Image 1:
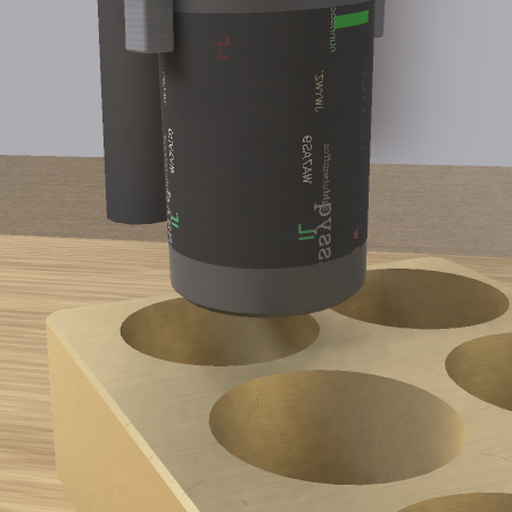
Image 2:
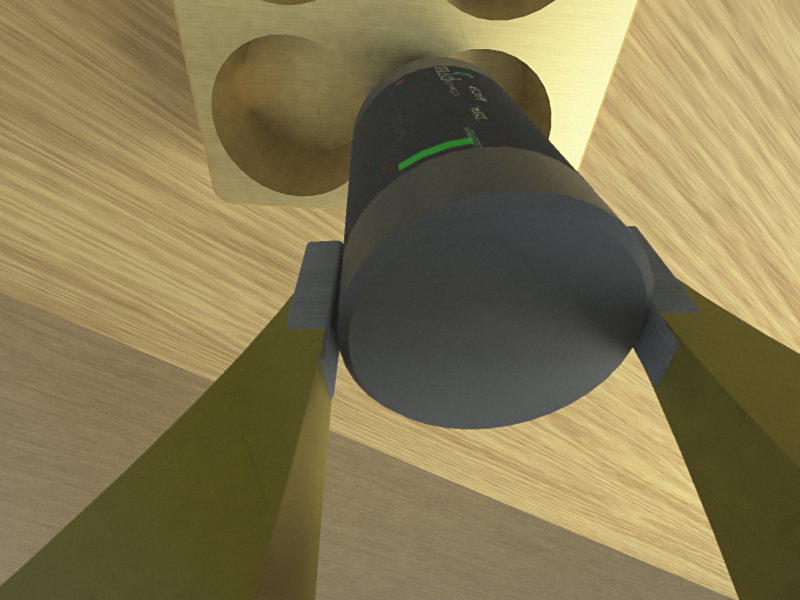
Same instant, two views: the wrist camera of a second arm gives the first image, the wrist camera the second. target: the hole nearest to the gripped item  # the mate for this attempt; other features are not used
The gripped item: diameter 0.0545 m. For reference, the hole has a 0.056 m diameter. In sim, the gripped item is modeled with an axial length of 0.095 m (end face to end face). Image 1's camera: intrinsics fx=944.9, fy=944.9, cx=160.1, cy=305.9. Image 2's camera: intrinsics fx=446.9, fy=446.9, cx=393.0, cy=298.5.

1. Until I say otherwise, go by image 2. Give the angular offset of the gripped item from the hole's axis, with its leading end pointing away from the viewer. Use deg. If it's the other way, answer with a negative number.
+1.1

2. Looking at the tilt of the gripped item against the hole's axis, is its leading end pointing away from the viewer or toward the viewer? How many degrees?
away, 1.1°

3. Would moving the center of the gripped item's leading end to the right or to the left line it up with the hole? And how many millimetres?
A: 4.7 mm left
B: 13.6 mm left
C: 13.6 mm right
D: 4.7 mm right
C

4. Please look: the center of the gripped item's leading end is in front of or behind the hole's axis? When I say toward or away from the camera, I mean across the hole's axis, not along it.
in front

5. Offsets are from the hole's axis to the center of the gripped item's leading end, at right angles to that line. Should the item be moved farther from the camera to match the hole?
Yes

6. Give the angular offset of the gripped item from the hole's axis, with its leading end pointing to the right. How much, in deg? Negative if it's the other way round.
-3.2

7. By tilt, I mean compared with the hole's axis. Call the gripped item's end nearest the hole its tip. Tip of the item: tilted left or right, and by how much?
Left by 3.2°

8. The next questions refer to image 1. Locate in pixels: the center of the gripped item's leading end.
[267, 282]

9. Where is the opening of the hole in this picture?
[219, 326]

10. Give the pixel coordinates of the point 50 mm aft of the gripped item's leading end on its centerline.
[265, 104]

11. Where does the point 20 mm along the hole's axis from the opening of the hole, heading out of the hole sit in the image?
[218, 258]

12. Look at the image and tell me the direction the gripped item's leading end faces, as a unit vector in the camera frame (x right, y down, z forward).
[0.05, 0.92, 0.38]

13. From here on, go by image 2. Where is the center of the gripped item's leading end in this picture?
[432, 145]

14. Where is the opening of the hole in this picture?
[471, 136]

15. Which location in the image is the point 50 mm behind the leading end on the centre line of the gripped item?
[455, 216]

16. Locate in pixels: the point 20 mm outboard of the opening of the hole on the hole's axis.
[479, 159]

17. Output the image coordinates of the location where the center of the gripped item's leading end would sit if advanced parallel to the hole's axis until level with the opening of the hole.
[430, 133]

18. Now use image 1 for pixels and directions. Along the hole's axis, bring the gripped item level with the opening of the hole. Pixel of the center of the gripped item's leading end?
[266, 319]

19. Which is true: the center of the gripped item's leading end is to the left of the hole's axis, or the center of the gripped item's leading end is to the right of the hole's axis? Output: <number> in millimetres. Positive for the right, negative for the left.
+13.4

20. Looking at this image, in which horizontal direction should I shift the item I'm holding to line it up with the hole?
To the left.
